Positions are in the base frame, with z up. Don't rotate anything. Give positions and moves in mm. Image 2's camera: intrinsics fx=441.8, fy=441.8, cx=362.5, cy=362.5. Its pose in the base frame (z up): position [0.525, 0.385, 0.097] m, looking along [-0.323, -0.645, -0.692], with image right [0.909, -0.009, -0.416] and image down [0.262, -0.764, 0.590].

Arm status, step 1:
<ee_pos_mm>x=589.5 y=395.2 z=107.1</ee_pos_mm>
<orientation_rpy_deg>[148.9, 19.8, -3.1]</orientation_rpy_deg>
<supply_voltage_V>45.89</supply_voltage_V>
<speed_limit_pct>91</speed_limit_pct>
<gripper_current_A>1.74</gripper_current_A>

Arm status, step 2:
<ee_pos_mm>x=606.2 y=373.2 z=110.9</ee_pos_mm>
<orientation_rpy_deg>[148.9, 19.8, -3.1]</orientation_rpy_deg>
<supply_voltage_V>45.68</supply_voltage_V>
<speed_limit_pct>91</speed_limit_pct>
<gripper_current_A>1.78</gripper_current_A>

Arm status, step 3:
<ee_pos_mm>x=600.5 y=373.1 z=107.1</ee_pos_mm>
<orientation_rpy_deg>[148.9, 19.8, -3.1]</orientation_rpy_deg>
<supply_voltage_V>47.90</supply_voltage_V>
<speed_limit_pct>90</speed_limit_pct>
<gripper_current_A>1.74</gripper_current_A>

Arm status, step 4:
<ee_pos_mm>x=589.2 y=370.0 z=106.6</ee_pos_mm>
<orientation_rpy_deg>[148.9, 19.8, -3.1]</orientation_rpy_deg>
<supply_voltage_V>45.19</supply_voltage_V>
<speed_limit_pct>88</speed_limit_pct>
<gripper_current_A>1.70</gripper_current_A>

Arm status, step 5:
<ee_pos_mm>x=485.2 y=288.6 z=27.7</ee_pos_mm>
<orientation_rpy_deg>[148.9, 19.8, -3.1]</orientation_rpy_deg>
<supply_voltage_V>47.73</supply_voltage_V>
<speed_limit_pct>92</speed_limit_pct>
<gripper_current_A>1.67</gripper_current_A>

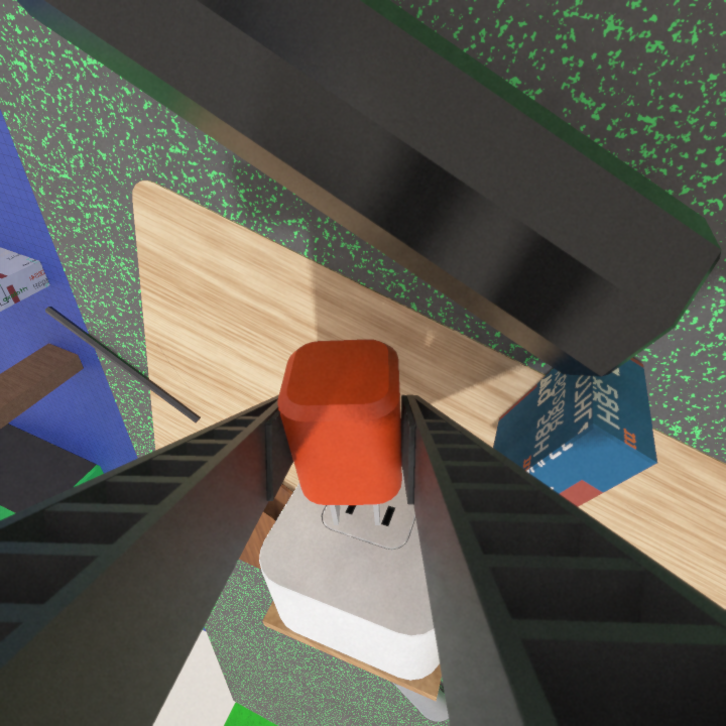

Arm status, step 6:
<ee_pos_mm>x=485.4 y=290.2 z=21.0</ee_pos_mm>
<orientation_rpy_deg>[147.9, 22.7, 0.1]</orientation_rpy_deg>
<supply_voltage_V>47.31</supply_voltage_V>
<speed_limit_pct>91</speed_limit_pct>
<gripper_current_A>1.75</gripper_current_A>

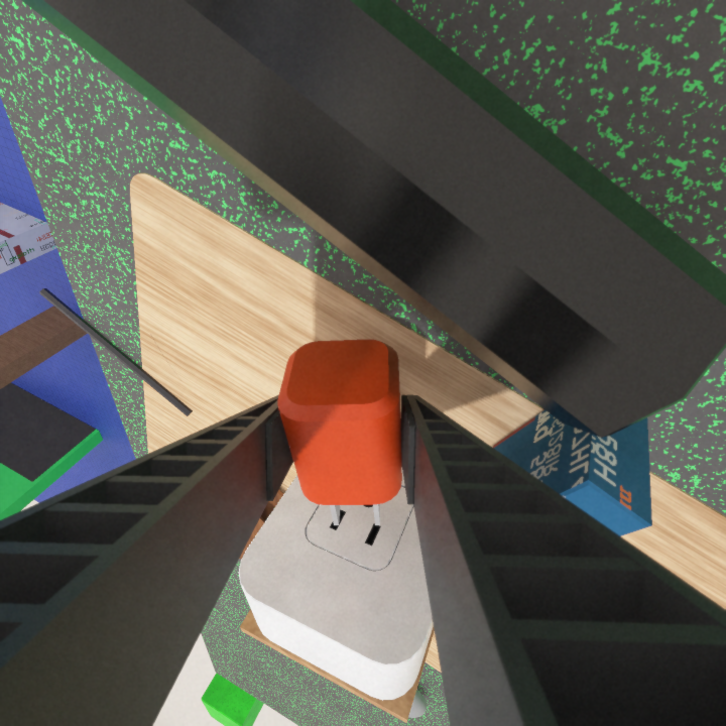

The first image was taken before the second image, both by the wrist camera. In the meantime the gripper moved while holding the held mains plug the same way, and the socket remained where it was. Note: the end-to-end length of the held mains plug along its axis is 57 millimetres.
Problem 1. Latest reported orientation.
[147.9, 22.7, 0.1]
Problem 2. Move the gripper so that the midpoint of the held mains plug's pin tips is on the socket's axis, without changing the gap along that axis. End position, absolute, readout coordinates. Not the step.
x=486.1 y=290.2 z=19.9
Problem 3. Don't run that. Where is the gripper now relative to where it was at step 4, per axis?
x=-103.8 y=-79.8 z=-85.6
